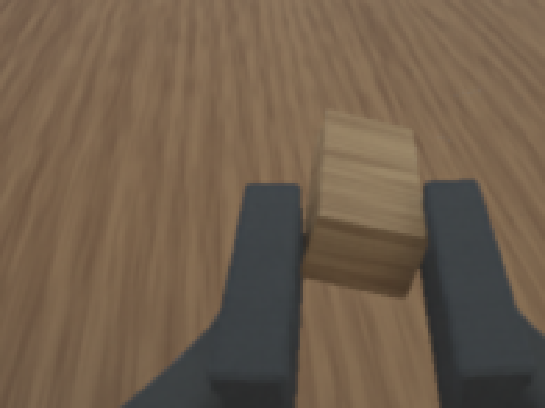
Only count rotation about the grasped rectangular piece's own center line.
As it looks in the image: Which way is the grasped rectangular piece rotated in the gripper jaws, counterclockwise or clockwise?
Clockwise

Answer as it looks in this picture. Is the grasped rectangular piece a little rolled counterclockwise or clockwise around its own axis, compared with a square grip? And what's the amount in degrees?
15° clockwise
